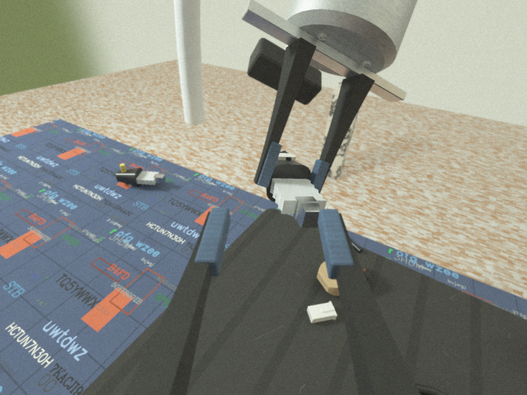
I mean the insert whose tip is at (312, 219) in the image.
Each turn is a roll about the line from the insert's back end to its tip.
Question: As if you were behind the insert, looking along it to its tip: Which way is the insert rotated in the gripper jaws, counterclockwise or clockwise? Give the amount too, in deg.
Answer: 17° clockwise

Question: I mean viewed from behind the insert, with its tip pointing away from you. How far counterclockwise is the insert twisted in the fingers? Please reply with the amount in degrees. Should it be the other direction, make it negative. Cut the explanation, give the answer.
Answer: -17

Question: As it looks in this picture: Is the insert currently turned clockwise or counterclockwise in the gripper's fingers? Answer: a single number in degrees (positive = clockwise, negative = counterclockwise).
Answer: -17
